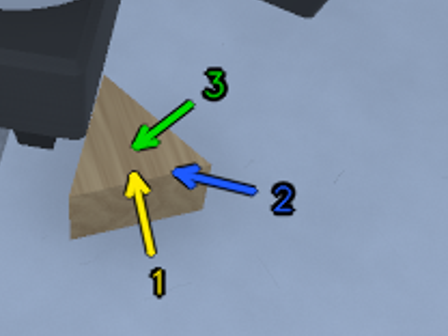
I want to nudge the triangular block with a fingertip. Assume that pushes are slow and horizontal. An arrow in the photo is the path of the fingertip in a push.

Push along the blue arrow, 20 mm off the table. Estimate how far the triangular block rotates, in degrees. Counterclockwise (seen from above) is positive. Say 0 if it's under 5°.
0
